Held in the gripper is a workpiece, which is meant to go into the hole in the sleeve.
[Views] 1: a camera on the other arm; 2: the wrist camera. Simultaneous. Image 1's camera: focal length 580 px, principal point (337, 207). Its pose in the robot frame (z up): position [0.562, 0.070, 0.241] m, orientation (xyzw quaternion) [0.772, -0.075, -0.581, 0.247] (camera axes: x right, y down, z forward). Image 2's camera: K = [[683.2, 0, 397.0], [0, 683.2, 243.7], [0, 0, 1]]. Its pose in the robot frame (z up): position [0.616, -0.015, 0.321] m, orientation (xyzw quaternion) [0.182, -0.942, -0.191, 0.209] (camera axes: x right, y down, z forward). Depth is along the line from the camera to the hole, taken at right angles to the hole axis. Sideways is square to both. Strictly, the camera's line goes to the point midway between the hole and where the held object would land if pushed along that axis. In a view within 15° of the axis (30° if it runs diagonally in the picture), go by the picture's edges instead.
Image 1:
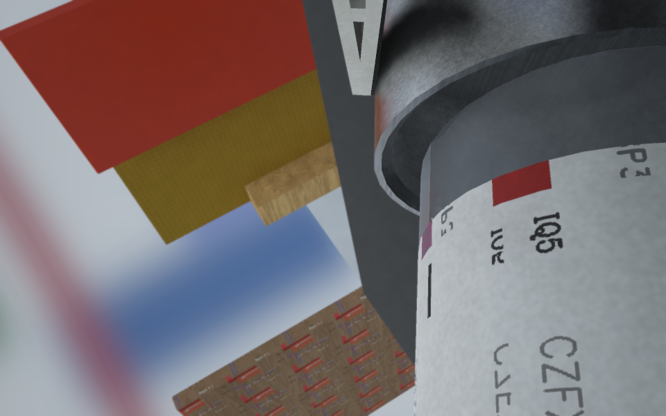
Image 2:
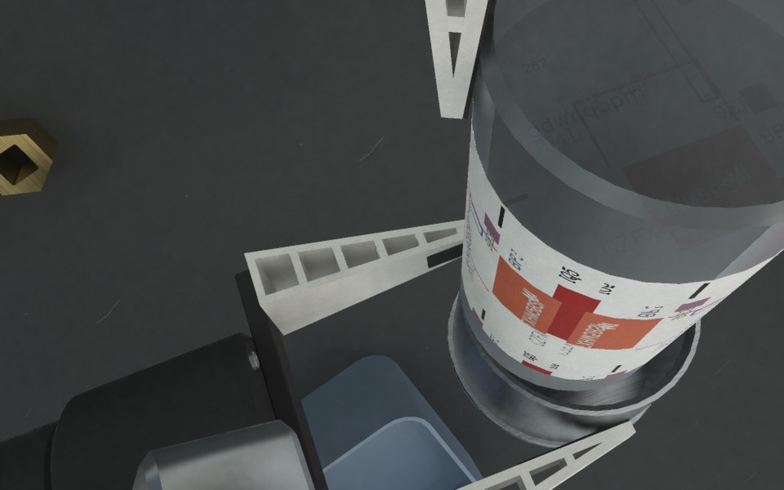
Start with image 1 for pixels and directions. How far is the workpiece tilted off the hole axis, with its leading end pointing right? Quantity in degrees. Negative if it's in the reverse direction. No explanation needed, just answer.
1

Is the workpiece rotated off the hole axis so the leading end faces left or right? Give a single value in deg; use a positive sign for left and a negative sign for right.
-1

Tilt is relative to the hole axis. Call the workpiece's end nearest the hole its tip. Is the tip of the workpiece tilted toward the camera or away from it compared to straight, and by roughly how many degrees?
Away from the camera, 6°

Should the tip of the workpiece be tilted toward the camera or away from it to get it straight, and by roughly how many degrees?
Toward the camera, 6°

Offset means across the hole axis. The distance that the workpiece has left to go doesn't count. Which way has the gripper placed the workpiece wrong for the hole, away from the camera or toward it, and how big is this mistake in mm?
Toward the camera, 2.6 mm.

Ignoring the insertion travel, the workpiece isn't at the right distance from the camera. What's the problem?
It's too close to the camera.

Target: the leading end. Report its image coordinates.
(599, 167)

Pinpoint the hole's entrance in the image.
(569, 163)

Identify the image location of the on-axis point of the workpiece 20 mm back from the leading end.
(617, 282)

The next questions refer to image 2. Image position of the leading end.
(563, 288)

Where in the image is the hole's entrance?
(579, 296)

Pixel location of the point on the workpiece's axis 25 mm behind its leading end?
(580, 255)

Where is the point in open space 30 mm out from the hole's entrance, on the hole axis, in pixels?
(609, 247)

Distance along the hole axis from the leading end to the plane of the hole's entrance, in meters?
0.0030 m

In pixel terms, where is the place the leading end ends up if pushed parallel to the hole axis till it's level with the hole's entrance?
(561, 293)

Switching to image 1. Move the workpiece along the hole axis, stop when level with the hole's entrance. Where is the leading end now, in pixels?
(597, 151)

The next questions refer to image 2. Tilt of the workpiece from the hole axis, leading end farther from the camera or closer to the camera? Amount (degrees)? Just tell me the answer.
6° farther
